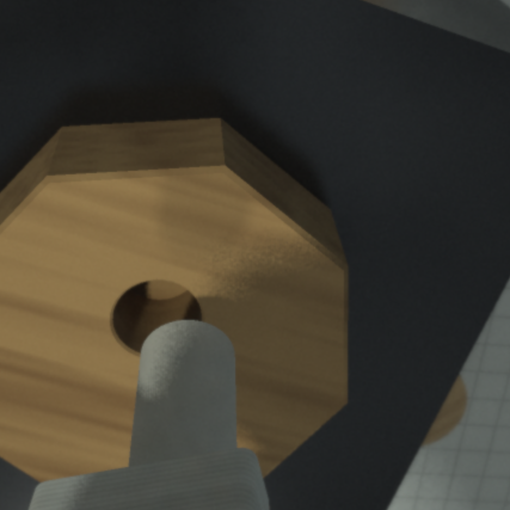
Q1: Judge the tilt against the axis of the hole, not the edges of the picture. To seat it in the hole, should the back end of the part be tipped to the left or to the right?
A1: right
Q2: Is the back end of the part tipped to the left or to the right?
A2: left
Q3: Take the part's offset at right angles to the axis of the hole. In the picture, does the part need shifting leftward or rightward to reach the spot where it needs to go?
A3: It needs shifting leftward.
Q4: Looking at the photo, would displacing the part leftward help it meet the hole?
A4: Yes
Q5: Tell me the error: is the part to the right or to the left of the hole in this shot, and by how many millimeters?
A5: To the right, 4.1 millimeters
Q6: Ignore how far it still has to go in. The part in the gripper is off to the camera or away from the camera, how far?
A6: To the camera, 0.9 mm.
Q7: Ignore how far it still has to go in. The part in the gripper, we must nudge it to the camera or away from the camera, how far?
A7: Away from the camera, 0.9 mm.
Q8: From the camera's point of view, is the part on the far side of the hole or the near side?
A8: The near side
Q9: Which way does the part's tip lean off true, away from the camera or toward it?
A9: Toward
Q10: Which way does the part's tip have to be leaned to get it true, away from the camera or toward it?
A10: Away
